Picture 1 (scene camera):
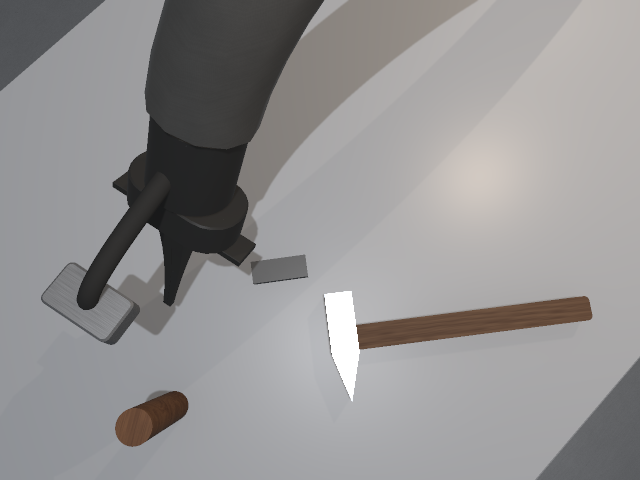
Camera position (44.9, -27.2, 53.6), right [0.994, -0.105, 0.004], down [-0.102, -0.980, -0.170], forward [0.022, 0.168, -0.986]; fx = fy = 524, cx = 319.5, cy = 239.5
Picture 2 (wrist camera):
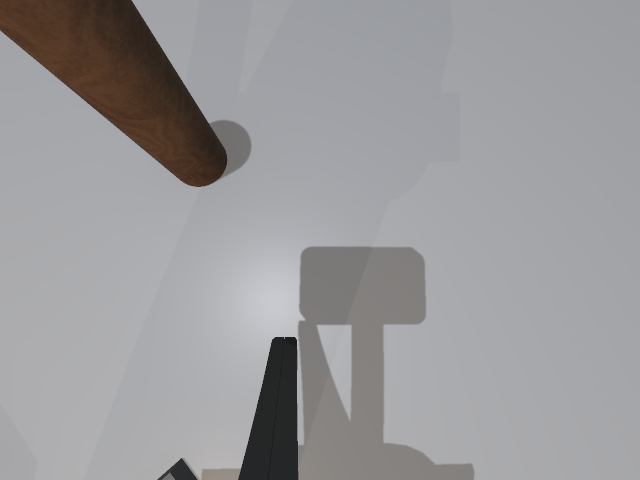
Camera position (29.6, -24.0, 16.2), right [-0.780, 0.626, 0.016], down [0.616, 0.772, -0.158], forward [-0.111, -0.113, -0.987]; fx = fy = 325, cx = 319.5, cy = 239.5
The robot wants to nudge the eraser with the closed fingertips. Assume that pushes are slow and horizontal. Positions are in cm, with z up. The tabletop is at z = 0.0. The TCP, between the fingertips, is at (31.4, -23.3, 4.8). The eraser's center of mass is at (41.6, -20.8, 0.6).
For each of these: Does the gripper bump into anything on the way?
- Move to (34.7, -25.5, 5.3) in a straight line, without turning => No.
